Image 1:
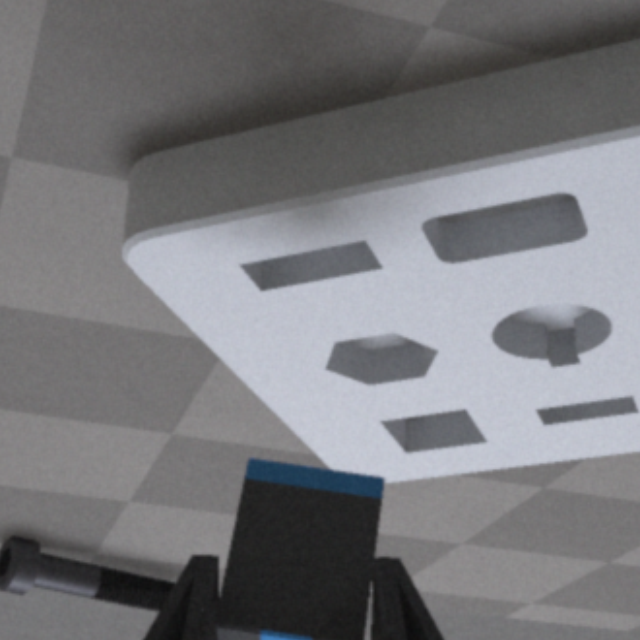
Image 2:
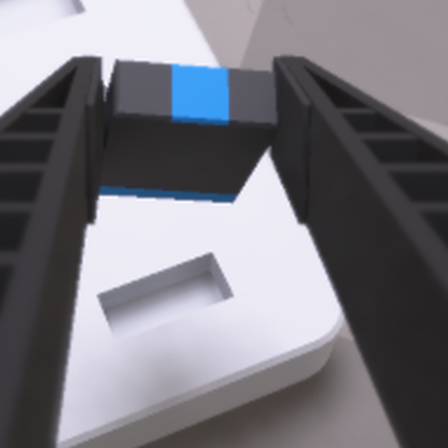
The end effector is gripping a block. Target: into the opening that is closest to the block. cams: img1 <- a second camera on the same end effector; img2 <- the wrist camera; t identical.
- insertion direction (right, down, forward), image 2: [0.00, 0.55, 0.84]
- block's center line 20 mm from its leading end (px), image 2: (190, 109)
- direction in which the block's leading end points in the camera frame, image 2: [-0.14, 0.43, 0.89]

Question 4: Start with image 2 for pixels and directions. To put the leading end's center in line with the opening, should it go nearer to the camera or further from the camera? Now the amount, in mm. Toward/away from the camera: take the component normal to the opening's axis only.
nearer, 3 mm
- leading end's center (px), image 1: (316, 478)
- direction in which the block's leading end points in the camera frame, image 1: [0.15, -0.78, 0.60]

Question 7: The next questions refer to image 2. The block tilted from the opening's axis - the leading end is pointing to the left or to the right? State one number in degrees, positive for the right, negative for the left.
-8.4

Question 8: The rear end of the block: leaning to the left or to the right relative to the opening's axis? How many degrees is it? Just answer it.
right, 8.4 degrees
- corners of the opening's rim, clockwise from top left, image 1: (238, 265), (365, 240), (383, 268), (261, 291)

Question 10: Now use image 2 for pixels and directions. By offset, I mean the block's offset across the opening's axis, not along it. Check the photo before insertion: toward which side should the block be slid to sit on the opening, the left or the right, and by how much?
The right, 1 mm

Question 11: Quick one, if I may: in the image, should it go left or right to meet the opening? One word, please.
right
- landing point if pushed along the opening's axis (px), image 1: (318, 277)
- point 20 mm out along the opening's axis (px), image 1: (309, 387)

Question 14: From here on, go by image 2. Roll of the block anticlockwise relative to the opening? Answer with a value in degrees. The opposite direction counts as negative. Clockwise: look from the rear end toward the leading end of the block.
-22.1

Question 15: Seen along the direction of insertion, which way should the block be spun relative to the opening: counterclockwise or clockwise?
It should be spun counterclockwise.
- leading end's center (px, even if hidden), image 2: (162, 174)

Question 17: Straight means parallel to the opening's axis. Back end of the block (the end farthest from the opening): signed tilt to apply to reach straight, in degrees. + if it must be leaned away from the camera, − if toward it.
7.3°

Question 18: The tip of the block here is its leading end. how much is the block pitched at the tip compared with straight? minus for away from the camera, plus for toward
-7.3°
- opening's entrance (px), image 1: (311, 266)
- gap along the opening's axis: 33 mm
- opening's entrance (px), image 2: (165, 295)
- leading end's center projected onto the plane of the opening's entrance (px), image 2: (158, 278)
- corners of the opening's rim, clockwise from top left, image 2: (96, 294), (212, 251), (234, 296), (115, 342)
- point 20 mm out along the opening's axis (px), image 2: (168, 237)
